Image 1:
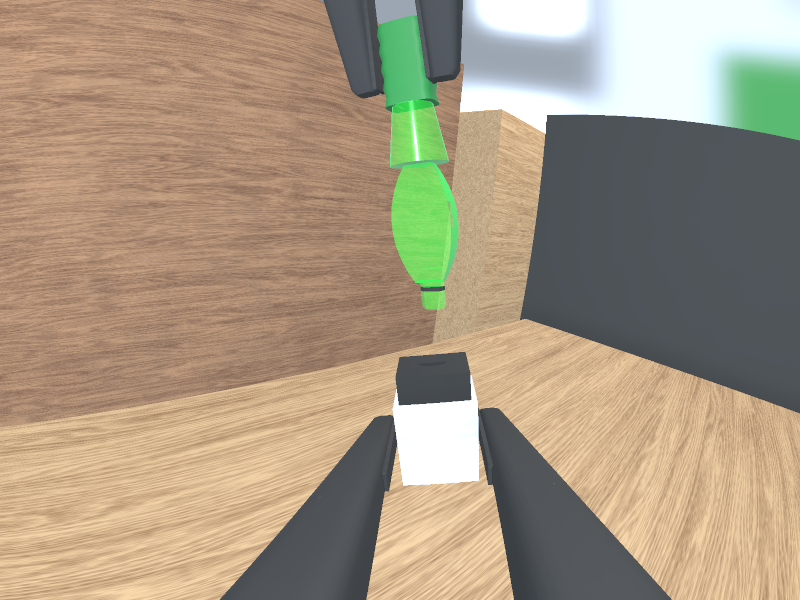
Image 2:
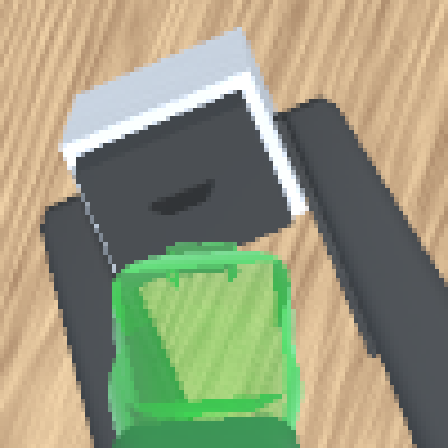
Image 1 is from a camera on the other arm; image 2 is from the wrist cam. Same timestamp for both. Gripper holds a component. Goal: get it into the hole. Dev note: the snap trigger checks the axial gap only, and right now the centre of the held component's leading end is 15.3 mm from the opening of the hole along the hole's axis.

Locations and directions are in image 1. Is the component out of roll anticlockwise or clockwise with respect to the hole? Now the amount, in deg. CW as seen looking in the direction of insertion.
Clockwise, 18 degrees
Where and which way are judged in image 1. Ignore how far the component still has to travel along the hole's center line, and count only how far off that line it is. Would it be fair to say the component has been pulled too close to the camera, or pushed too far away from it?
pulled
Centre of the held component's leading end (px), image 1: (433, 308)
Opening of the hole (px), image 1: (432, 364)
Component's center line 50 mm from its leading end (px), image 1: (412, 106)
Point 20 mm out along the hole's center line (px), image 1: (425, 290)
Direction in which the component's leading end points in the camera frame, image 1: [0.11, 0.97, 0.23]
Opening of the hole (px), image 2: (183, 200)
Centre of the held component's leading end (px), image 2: (202, 248)
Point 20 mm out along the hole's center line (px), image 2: (182, 260)
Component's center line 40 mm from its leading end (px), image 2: (205, 417)
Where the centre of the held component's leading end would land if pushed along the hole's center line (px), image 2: (201, 203)
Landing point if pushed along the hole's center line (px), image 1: (438, 365)
